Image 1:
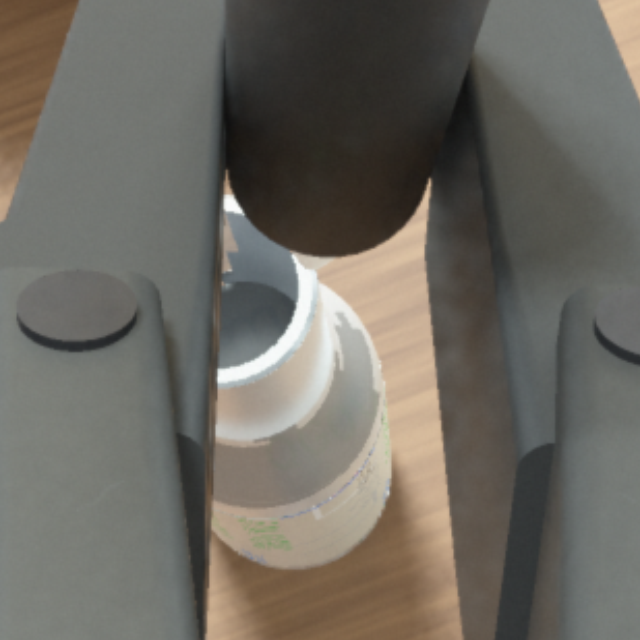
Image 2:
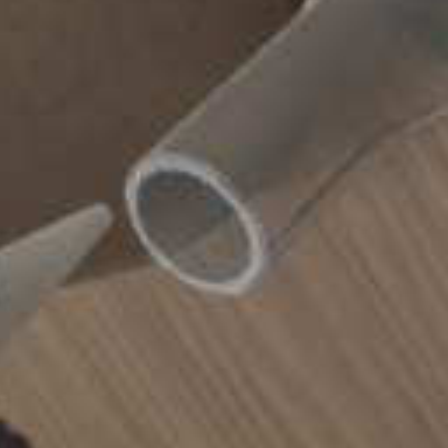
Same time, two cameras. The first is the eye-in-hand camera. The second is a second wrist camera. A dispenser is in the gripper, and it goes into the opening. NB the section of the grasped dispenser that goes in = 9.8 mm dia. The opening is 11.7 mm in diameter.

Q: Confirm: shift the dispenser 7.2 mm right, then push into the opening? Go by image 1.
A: No. That move goes the wrong way. Tilt the dispenser's tail end 5.2 deg left, pivoting on its leading end. Shift the dispenser 7.2 mm left. Then push it straight in.
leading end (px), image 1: (312, 256)
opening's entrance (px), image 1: (217, 289)
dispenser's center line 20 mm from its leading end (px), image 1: (326, 172)
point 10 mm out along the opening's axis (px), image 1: (203, 254)
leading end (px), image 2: (102, 214)
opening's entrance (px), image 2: (192, 227)
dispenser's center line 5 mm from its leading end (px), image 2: (62, 245)
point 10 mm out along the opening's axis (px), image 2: (119, 297)
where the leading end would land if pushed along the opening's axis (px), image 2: (167, 154)
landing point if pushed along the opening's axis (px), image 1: (318, 285)
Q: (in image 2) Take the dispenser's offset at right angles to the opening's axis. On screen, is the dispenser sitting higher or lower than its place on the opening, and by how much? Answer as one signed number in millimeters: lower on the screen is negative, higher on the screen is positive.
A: +5.8 mm
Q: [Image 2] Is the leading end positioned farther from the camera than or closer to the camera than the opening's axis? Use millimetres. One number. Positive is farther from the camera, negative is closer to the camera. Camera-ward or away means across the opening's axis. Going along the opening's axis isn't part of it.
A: -4.3
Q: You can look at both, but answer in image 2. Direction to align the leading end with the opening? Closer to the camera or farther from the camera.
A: farther
